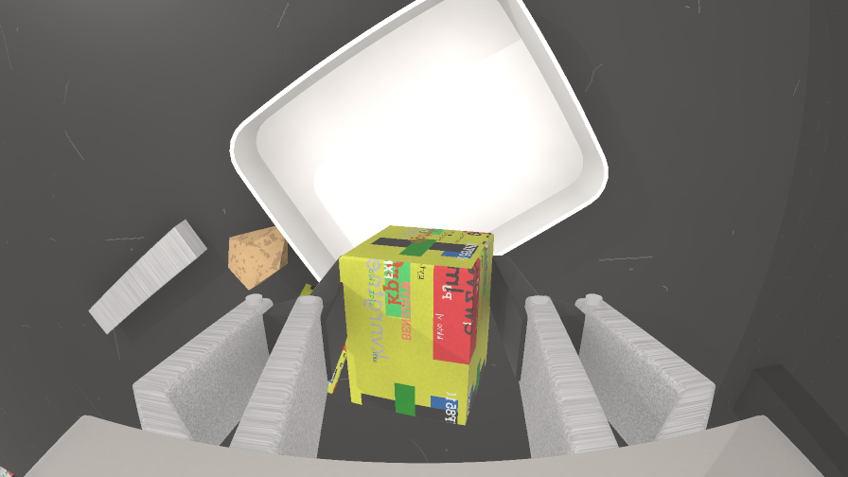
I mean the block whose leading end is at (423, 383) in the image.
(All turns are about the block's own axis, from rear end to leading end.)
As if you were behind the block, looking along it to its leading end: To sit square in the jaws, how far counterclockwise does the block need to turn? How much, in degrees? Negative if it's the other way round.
17

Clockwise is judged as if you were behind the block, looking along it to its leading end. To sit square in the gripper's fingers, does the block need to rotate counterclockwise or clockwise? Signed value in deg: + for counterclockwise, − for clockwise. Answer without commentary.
17

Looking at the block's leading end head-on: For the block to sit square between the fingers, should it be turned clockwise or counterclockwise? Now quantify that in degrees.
Clockwise, 17°
